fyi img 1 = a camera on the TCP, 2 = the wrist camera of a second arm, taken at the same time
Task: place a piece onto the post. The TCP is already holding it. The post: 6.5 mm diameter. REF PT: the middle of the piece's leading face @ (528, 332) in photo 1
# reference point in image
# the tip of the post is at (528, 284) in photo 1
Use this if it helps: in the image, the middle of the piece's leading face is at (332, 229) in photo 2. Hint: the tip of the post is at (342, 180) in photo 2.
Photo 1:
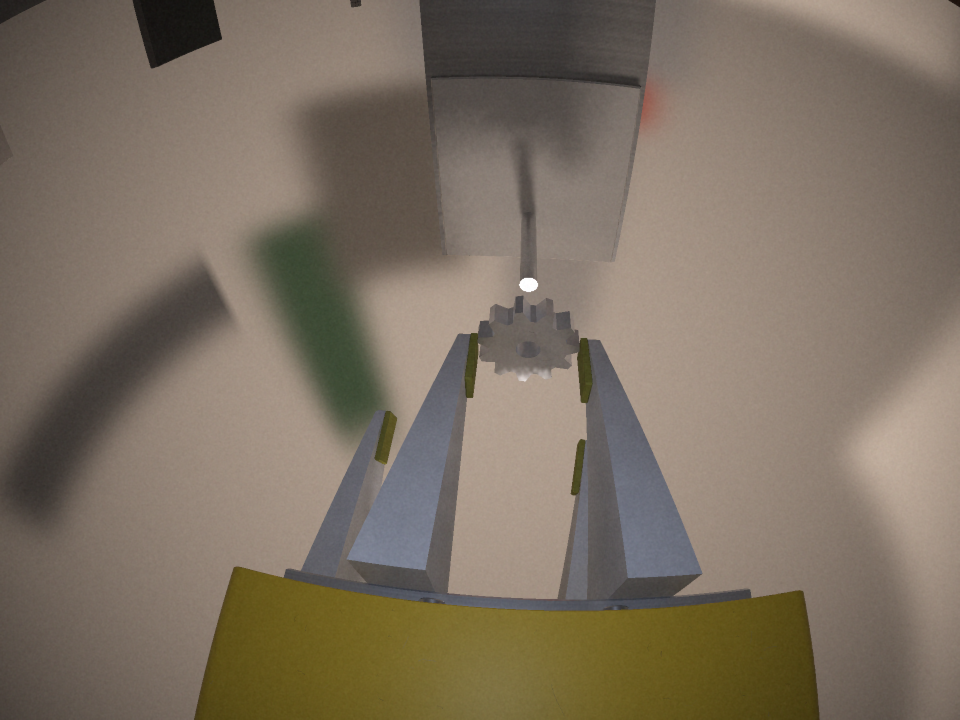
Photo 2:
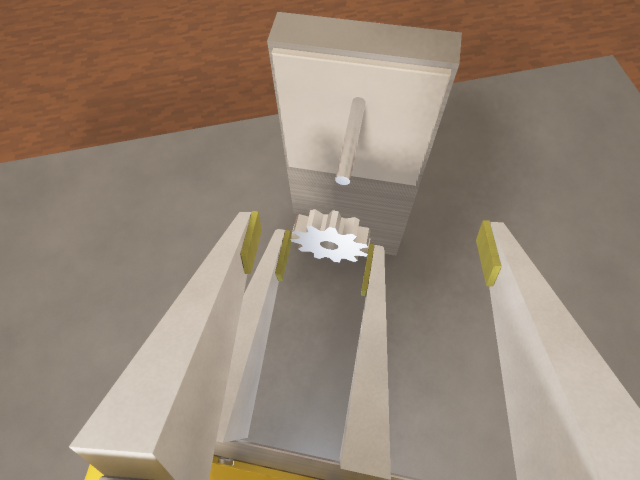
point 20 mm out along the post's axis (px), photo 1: (528, 323)
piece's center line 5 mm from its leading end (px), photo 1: (528, 344)
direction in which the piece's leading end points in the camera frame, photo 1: [0.08, -0.76, 0.64]
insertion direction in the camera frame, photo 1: [0.08, -0.76, 0.64]
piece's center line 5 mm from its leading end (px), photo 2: (330, 240)
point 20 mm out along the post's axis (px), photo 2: (334, 220)
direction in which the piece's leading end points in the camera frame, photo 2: [0.19, -0.88, 0.42]
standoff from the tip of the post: 24 mm
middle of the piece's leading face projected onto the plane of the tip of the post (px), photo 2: (342, 181)
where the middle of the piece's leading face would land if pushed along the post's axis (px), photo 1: (528, 284)
